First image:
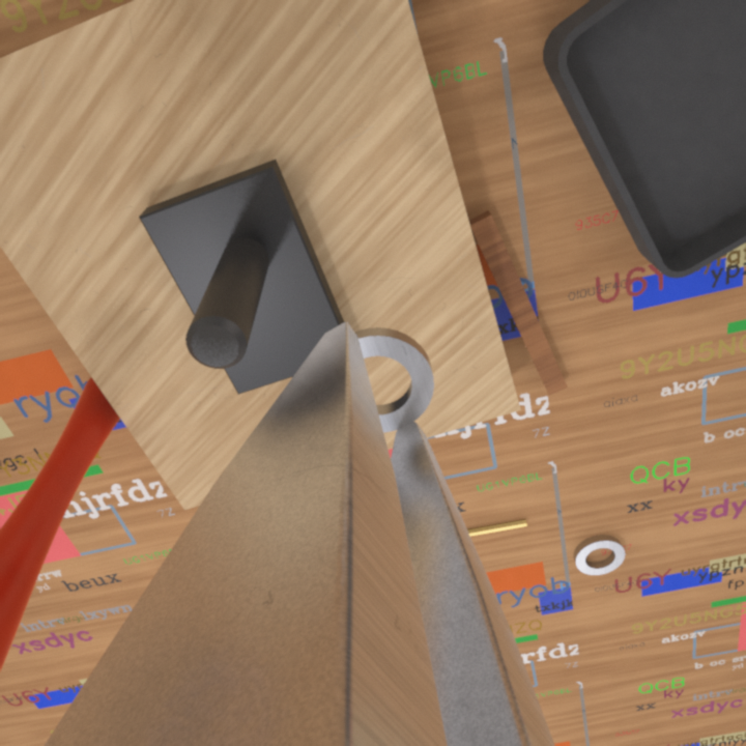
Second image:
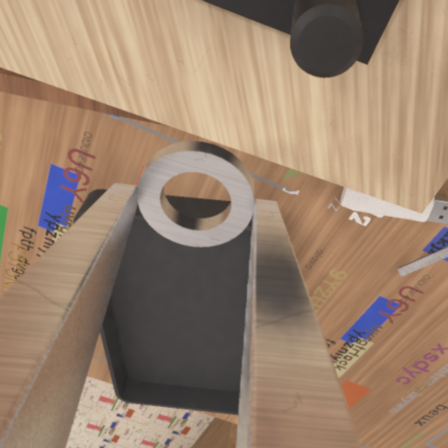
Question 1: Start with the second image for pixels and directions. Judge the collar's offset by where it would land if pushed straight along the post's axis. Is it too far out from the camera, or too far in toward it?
Too far out from the camera, 33.5 mm.
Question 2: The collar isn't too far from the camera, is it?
Yes, it is.
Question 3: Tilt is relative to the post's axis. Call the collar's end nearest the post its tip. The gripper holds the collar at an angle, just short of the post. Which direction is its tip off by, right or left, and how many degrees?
Left, 4 degrees
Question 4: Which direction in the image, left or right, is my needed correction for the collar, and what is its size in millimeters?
Right, 20.5 mm
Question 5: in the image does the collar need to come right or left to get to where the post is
right
